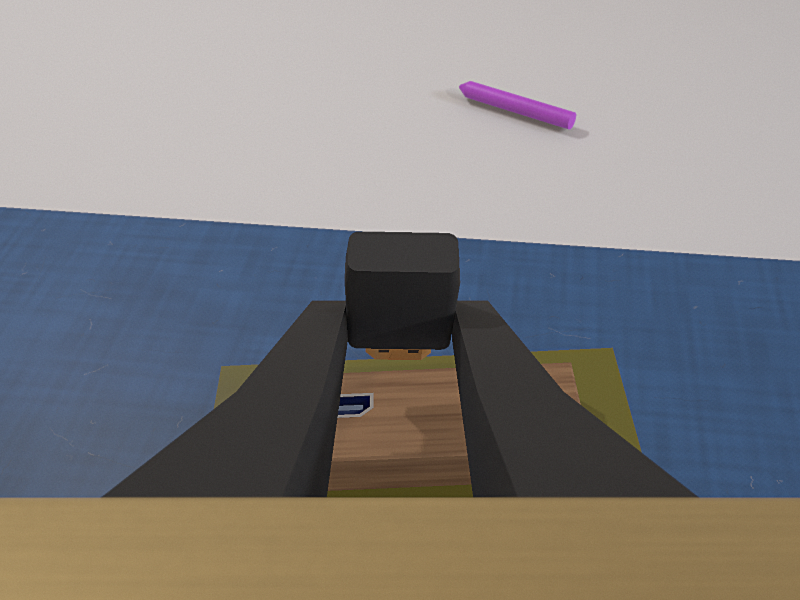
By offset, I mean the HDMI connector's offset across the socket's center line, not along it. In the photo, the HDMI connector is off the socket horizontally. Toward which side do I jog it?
The left side
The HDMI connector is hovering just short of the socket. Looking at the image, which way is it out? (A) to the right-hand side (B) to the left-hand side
A
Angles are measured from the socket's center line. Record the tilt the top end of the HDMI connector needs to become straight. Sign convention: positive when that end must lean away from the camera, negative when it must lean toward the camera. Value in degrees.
16°
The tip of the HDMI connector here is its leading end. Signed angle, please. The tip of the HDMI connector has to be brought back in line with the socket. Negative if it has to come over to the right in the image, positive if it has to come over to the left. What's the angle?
-2°
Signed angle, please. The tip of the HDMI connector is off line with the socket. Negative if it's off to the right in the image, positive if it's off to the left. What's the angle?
2°
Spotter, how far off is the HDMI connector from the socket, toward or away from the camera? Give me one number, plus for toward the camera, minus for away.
-4 mm
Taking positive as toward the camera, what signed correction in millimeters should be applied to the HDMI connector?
+4 mm
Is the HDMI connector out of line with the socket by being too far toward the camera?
No
